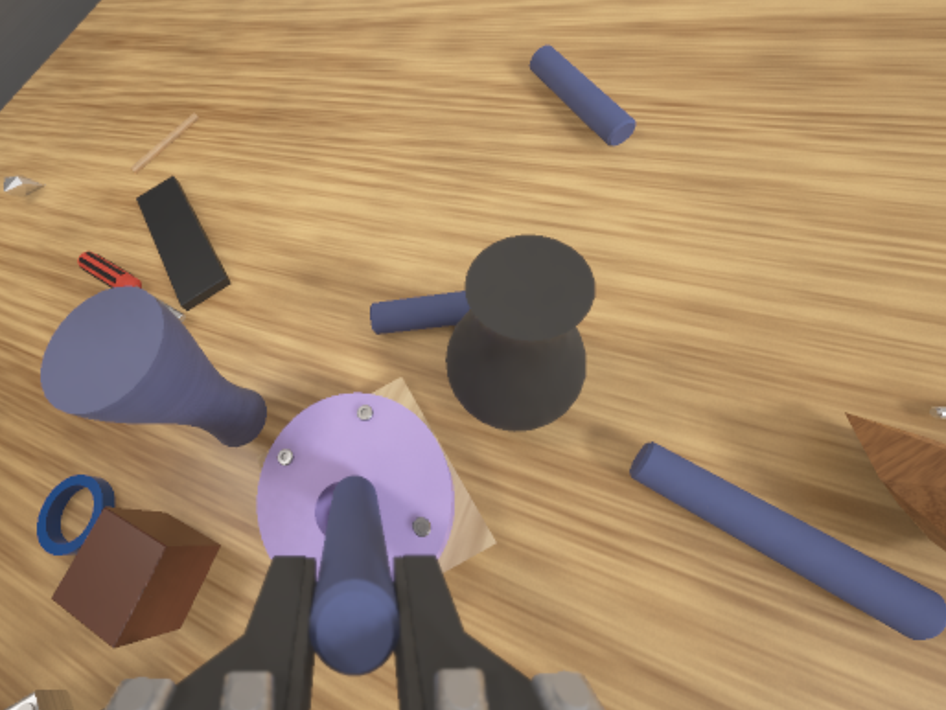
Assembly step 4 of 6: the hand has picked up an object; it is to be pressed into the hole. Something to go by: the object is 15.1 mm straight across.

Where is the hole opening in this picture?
(341,510)
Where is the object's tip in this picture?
(354,497)
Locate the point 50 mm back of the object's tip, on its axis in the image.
(354,561)
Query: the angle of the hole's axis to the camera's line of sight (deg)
16°
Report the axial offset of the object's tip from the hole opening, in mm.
4 mm
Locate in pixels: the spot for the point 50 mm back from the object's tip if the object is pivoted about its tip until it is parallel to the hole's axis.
(302,479)
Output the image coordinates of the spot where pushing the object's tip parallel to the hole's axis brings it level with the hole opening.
(357,498)
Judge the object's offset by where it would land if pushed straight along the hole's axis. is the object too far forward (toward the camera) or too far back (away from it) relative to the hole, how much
too far forward, 5 mm
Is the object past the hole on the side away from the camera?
No
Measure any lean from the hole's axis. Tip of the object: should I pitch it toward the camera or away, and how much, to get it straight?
Toward, 19°
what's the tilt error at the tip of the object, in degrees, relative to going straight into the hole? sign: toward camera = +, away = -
-19°
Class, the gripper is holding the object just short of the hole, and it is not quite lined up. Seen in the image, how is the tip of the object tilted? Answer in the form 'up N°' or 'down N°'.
up 16°
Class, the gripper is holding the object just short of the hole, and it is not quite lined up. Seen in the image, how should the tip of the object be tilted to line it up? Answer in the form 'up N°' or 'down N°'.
down 16°
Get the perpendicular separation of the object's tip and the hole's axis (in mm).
7 mm
